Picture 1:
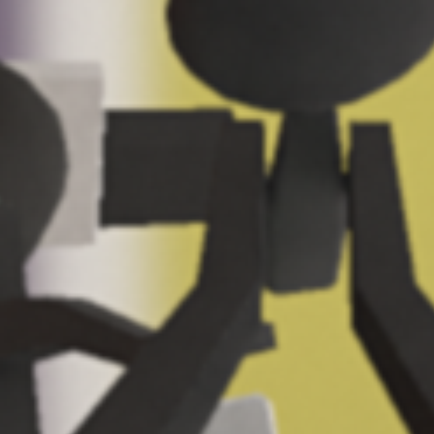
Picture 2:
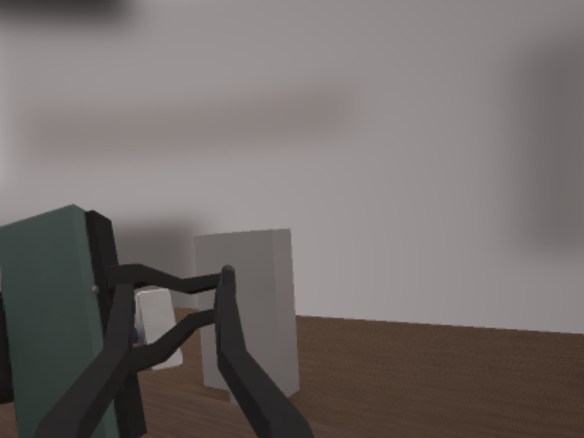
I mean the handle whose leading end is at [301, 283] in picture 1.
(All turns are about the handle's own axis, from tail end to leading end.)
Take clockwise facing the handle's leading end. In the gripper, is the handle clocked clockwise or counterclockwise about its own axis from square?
Clockwise
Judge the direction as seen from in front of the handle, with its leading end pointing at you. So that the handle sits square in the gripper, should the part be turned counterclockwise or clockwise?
Counterclockwise
